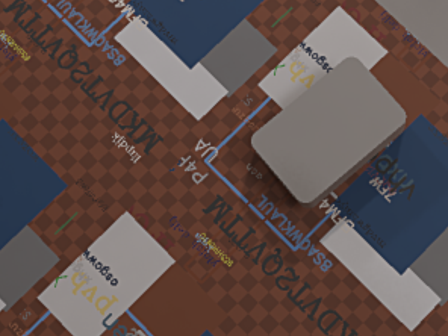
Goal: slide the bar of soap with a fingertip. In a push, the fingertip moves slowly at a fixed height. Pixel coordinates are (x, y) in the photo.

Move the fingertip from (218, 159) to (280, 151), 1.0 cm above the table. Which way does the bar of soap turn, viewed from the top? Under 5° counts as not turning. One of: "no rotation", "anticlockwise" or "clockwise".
no rotation
